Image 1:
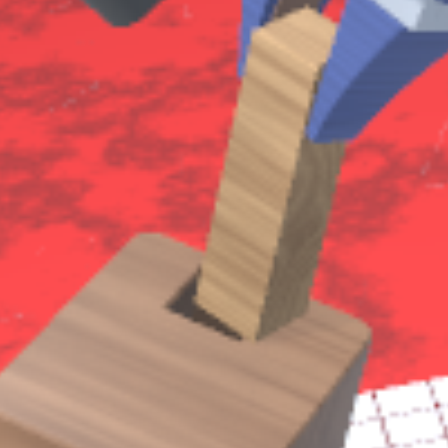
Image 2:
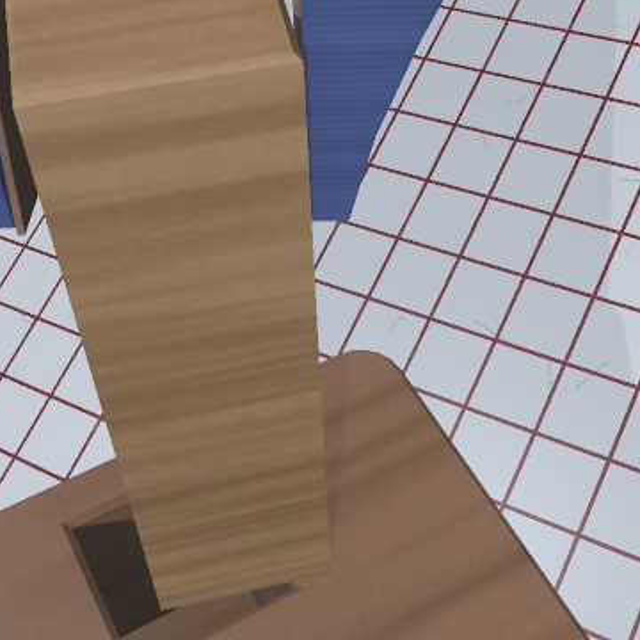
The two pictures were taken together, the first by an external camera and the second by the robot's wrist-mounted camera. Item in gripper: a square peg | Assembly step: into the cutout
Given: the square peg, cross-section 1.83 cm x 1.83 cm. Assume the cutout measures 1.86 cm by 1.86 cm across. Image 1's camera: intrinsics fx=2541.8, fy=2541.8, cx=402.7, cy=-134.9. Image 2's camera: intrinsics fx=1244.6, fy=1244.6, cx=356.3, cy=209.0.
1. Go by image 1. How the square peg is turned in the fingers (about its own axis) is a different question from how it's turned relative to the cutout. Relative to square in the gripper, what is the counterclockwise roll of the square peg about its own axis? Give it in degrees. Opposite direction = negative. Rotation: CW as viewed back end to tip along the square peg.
12
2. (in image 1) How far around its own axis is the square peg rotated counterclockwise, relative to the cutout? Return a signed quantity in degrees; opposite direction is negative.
-16
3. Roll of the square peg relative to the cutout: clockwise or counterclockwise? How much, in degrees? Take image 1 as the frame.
clockwise, 16°
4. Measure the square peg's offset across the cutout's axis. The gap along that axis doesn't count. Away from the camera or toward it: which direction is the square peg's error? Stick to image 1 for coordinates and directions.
Toward the camera.
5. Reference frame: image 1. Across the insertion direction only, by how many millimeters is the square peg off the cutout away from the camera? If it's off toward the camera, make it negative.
-1.4 mm
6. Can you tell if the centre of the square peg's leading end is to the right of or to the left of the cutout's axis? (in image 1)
right
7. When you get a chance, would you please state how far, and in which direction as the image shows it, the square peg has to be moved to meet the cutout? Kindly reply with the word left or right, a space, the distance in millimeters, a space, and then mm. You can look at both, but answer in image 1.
left 6.8 mm
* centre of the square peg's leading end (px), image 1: [250, 309]
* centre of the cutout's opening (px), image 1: [221, 302]
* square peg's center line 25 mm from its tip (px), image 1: [270, 220]
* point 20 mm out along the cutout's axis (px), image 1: [236, 231]
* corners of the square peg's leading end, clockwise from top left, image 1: [197, 304], [246, 276], [302, 314], [253, 343]
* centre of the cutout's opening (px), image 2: [180, 555]
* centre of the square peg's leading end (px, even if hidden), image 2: [233, 517]
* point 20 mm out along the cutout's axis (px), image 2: [157, 461]
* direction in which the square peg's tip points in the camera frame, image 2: [0.01, 0.67, 0.75]
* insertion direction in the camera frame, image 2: [0.01, 0.67, 0.75]
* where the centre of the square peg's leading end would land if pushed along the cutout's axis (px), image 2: [233, 521]
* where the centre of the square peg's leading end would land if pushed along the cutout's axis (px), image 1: [249, 312]
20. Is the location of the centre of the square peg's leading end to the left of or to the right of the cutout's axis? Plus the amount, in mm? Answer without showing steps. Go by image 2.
right, 6.5 mm
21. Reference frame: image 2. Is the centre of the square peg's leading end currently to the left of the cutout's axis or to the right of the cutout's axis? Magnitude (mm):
right, 6.5 mm
